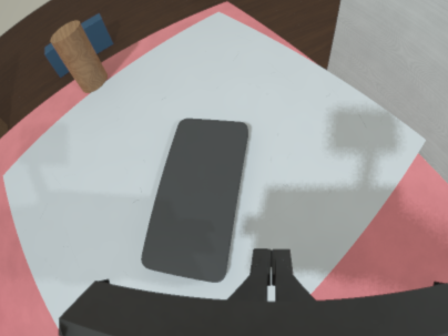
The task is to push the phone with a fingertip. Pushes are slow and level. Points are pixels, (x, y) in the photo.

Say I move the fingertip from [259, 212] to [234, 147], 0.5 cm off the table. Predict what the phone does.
It slides, and turns counterclockwise by about 15° (seen from above).
